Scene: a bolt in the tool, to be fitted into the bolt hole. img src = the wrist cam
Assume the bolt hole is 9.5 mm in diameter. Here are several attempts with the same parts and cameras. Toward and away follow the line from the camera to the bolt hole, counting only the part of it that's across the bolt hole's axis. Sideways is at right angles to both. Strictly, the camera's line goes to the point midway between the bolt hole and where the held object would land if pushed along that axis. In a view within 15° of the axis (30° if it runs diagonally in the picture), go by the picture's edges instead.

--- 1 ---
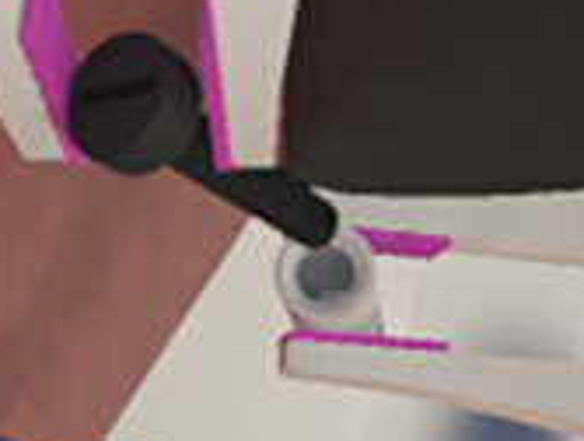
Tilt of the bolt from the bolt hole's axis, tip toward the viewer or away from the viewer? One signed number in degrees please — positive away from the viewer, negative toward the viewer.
-7
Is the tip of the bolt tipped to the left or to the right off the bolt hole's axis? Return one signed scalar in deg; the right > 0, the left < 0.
20
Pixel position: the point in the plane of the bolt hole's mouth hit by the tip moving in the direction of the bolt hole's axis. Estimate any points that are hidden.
(322, 247)
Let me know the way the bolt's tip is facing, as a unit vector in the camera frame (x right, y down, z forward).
[0.48, 0.23, 0.84]
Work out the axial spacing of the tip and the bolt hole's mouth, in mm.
12 mm

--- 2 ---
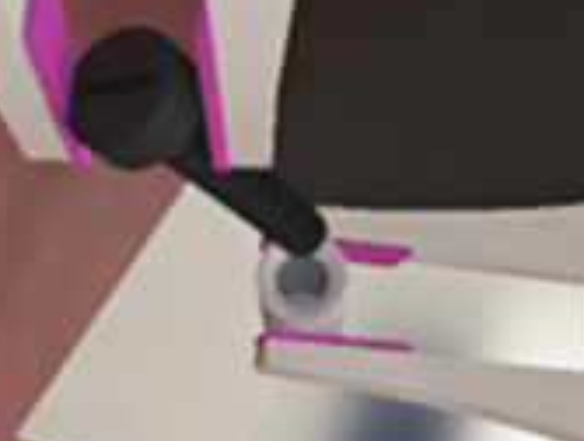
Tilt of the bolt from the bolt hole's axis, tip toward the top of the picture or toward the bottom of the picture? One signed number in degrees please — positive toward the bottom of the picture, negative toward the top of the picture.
4
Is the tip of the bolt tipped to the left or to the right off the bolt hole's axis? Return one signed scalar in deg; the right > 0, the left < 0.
24
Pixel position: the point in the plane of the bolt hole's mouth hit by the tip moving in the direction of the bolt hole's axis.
(304, 279)
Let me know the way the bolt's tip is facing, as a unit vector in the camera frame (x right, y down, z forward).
[0.44, 0.27, 0.85]
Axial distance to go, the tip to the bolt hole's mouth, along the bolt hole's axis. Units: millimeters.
Hard to tell when looking along the axis: probably 21 to 41 mm. A side view would settle it.

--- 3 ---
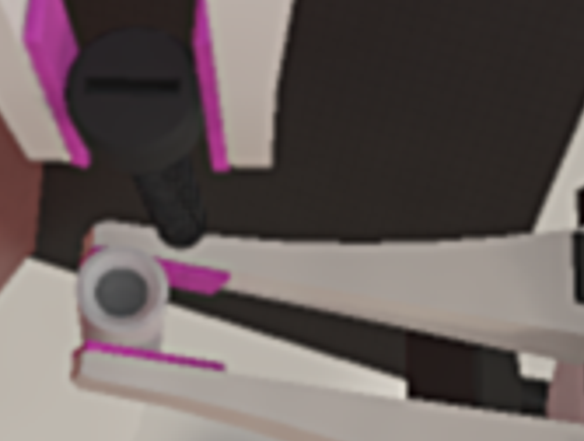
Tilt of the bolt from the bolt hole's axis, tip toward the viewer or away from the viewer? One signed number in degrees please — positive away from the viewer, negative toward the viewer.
6
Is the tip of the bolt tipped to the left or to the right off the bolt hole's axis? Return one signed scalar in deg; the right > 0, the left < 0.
9
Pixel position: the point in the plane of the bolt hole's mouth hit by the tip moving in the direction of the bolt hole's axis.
(173, 288)
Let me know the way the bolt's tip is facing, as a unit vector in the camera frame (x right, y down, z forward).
[0.04, 0.24, 0.97]
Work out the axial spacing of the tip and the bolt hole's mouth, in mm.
29 mm

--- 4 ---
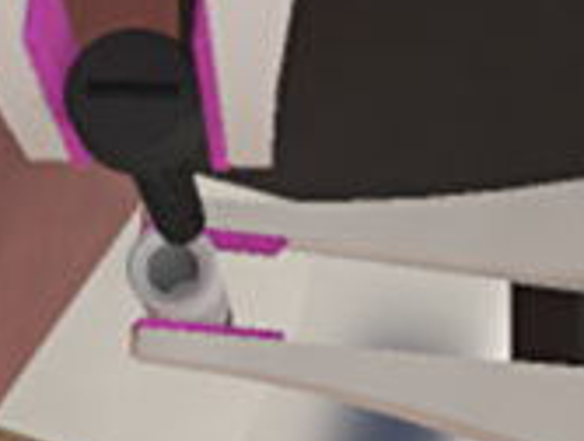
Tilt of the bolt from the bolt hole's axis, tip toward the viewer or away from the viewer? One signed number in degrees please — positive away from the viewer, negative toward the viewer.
1
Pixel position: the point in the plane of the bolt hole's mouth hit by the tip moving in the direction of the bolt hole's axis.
(196, 265)
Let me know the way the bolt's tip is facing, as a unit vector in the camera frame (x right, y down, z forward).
[0.04, 0.22, 0.98]
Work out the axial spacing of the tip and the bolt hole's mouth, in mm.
26 mm

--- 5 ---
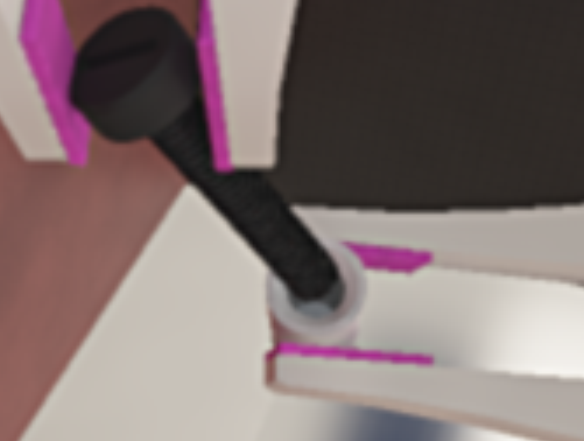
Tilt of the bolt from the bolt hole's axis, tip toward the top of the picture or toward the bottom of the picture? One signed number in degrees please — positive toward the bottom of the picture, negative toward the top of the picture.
17
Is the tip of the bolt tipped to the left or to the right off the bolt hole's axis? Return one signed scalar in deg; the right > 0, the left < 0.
26
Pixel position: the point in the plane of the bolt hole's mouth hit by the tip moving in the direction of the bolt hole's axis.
(314, 302)
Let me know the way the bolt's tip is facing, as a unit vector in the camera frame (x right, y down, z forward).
[0.47, 0.48, 0.74]
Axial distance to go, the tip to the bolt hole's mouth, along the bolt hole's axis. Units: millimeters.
Hard to tell when looking along the axis: probably 9 to 27 mm. A side view would settle it.

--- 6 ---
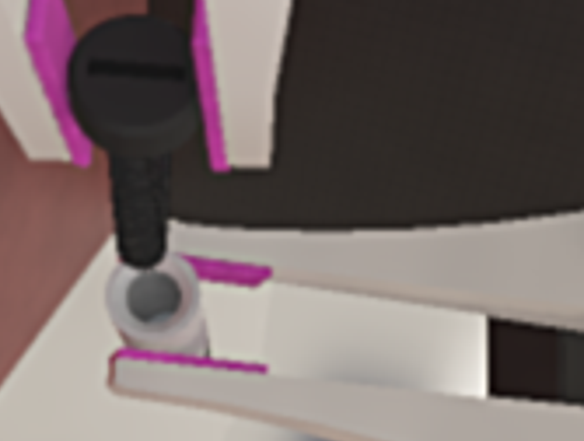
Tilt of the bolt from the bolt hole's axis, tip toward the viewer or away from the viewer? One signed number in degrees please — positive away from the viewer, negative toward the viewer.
-2
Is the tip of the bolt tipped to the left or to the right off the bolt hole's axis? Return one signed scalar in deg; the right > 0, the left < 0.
-6
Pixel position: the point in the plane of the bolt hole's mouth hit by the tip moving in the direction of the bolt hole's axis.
(153, 284)
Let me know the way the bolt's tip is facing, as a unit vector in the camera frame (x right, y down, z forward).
[-0.09, 0.34, 0.94]
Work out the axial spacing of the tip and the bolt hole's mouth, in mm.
20 mm

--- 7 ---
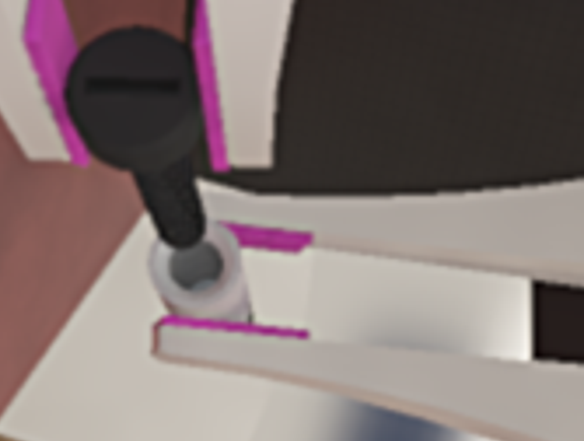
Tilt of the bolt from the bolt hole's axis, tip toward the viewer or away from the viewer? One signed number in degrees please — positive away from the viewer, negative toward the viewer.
0
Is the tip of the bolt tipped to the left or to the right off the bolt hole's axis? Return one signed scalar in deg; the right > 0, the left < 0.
0
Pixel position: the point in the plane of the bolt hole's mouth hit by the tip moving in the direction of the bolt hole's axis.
(194, 261)
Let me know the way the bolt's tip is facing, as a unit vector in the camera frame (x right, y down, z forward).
[0.04, 0.24, 0.97]
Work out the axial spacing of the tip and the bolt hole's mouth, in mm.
20 mm

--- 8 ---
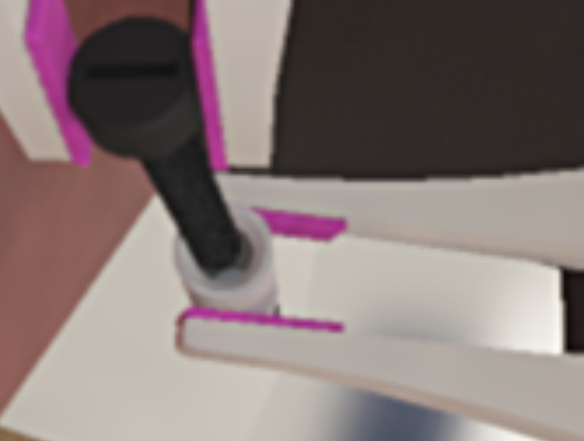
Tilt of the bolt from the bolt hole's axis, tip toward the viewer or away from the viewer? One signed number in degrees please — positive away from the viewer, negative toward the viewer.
-8
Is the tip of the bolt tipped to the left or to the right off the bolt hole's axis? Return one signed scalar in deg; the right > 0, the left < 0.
4
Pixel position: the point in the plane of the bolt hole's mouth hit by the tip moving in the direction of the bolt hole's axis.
(221, 263)
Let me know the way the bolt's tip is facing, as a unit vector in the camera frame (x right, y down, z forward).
[0.15, 0.34, 0.93]
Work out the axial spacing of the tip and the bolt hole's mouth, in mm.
9 mm
